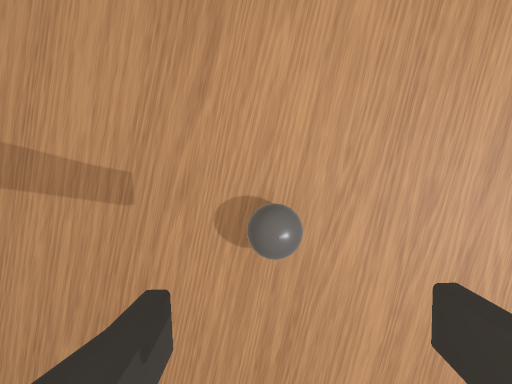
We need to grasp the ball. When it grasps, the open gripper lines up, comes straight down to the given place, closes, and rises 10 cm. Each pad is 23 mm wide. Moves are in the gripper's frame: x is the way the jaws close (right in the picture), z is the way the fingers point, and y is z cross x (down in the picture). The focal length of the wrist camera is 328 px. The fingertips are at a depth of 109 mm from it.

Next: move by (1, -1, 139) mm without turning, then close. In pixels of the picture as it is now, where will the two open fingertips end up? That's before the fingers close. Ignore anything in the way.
(221, 229) and (335, 226)

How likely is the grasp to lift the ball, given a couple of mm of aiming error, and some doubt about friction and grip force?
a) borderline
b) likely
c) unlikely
b

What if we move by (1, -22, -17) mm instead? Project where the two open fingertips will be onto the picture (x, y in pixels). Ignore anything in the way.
(155, 277) and (472, 269)

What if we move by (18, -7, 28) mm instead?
(231, 270) and (439, 265)
